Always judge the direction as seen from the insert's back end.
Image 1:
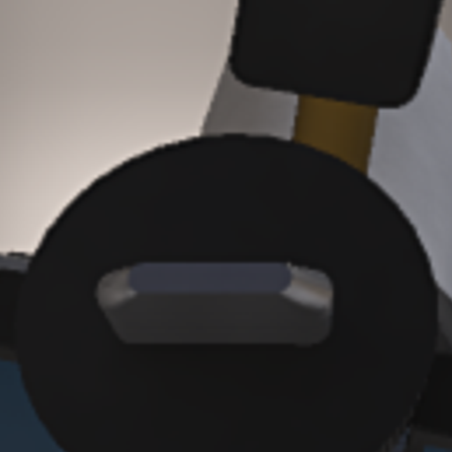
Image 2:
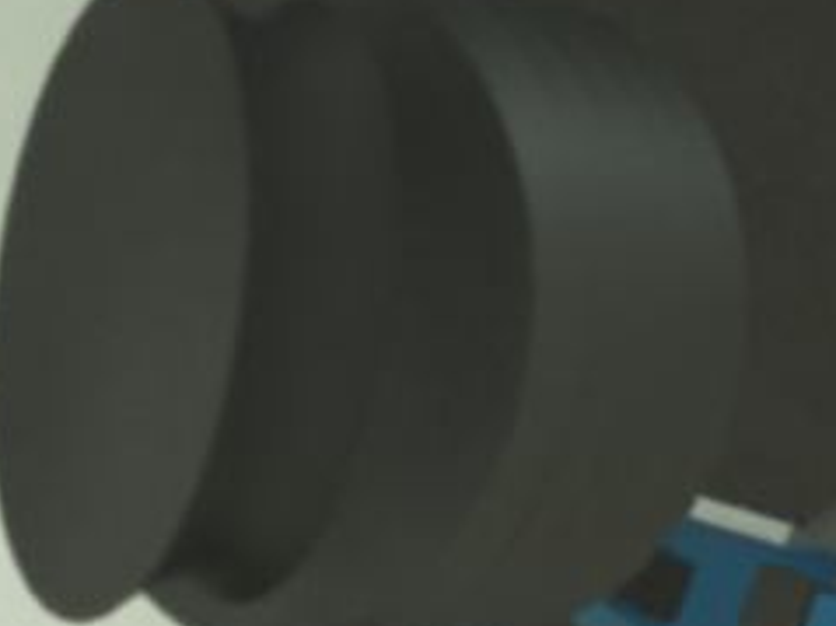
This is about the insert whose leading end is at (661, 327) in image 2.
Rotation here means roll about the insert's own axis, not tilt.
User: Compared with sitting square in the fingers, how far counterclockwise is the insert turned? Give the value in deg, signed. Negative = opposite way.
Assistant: -11
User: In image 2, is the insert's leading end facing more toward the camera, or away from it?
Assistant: away
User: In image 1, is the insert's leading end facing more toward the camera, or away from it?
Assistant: toward
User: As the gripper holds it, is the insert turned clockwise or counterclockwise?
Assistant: clockwise
